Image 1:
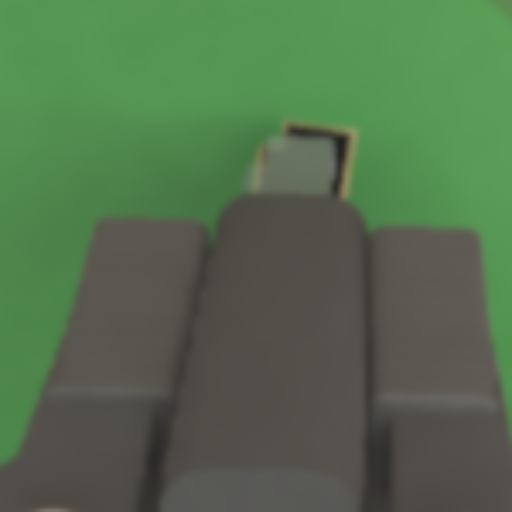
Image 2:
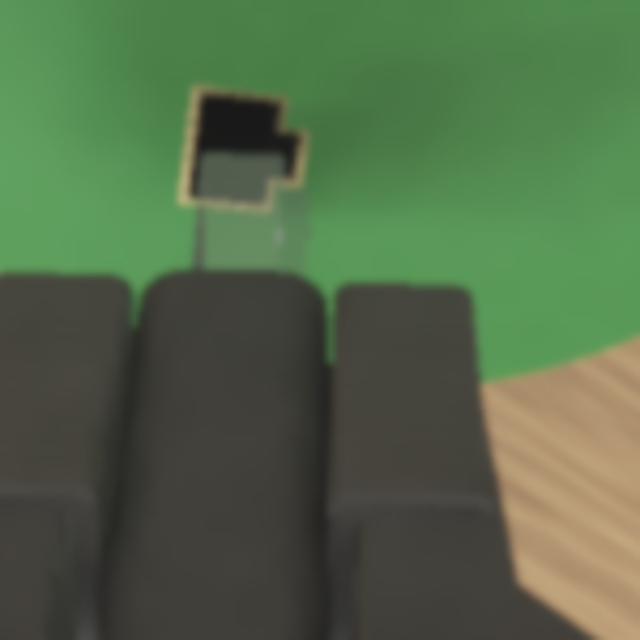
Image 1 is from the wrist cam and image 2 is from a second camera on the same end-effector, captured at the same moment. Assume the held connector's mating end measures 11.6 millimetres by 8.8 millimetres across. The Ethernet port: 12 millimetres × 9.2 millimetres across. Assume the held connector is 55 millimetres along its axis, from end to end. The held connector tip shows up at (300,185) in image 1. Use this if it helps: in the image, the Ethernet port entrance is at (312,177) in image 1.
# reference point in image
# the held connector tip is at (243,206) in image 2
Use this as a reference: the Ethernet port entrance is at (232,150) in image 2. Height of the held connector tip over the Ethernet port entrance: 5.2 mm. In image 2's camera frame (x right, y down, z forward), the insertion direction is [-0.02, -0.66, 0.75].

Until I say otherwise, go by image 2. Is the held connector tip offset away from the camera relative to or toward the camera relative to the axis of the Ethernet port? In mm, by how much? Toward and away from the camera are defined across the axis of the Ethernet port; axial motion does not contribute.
Away, 1.6 mm
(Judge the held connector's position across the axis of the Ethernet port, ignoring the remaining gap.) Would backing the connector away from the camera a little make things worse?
Yes
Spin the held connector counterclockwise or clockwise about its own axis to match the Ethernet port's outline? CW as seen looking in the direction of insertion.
Clockwise
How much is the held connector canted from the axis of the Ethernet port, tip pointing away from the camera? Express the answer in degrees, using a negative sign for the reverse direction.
0
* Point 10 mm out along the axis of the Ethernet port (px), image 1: (308,222)
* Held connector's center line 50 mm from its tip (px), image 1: (264,505)
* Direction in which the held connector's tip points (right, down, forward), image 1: [-0.03, -0.46, 0.89]
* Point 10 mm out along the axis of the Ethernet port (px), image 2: (227,229)
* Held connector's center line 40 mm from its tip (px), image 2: (217,603)
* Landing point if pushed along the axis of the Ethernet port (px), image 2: (245,166)
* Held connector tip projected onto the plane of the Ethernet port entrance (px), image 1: (302,163)
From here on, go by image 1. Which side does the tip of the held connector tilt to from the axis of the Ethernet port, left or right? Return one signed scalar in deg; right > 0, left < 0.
0
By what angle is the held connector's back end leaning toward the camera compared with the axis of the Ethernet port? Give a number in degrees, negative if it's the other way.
0
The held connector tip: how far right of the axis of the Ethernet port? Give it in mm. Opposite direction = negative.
-1.2
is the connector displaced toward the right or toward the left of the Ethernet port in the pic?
toward the left
